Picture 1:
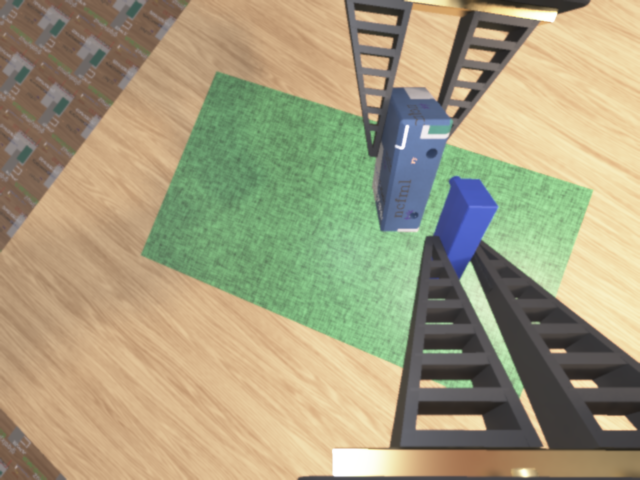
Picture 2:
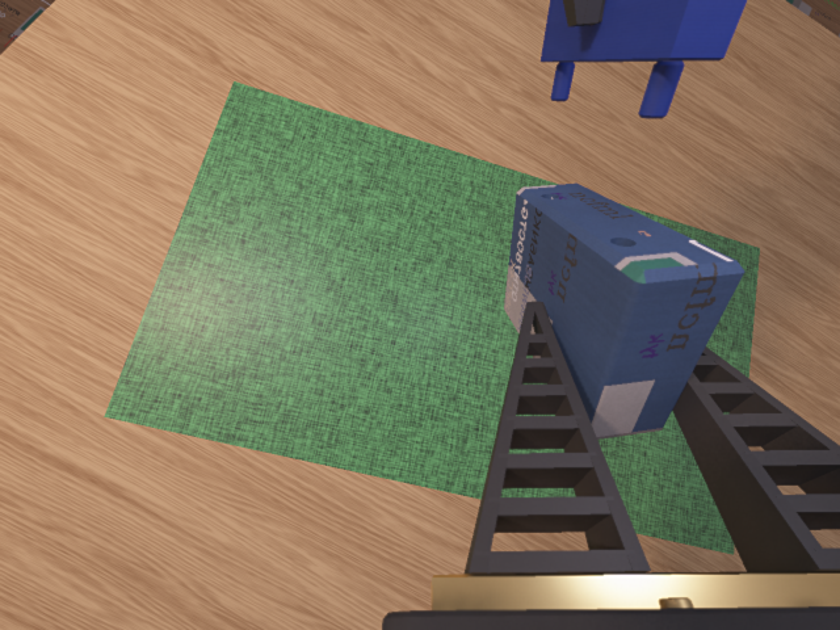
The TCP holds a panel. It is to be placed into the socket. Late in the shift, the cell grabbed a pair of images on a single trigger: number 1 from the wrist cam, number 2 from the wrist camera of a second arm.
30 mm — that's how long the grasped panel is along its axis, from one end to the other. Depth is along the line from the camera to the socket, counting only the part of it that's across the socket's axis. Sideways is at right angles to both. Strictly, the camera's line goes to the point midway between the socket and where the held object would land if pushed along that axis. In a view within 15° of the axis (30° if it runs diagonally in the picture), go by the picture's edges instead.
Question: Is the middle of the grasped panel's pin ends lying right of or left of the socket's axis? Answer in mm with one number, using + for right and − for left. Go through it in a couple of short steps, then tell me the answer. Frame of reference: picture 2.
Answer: Leading end at (596, 107), socket at (580, 215)
Gap along the axis ≈ 29.2 mm
Pushed straight in, it lands at (573, 217)
Its miss has a component of 6.3 px left
Scale that way ≈ 3.48 px/mm
Offset = 6.3 / 3.48 = 1.8 mm
=> -1.8
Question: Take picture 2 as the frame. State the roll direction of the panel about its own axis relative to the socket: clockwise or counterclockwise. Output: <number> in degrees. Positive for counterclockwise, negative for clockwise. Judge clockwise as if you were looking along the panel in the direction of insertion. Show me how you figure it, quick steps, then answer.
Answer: Across its leading end, its midline runs from (586, 107) to (605, 107)
Matched to the socket, that would run from (586, 107) to (605, 107)
So it's rolled about 0°
=> 0
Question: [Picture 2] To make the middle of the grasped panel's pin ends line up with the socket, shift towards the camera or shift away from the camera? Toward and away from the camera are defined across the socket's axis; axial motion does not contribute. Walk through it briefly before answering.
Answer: Picture 2: leading end at (596, 107), socket at (580, 215)
Picture 1: leading end at (441, 217), socket at (421, 187)
Let g be the gap along the axis, d the offset away from picture 2's camera, and s the offset to the right in picture 2
s ≈ -1.8 mm
In picture 2 it looks 27.1 mm out along the axis: 0.95 g + 0.3 d = 27.1
In picture 1 it looks 3.0 mm across the axis (right is positive): -0.88 d - 0.48 s = 3.0
Solving: g = 29.3 mm, d = -2.4 mm
=> Away
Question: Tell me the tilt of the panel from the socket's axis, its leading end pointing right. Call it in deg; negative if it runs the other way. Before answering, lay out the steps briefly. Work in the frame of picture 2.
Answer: Leading end at (596, 107)
20 mm back along its center line: (621, 6)
If it were straight, that would be at (616, 7)
The difference has a component of 4.8 px right
At about 4.88 px/mm, that's 4.8 / 4.88 = 1.0 mm
Its rear end leans asin(1.0 / 20) = 3° that way, so its leading end points left
=> -3
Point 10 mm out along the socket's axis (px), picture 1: (426, 197)
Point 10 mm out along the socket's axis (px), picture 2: (587, 182)
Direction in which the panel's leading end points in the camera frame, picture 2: [0.00, 0.82, 0.58]
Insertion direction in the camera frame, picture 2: [0.04, 0.83, 0.56]
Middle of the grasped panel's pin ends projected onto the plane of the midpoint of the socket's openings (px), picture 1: (427, 185)
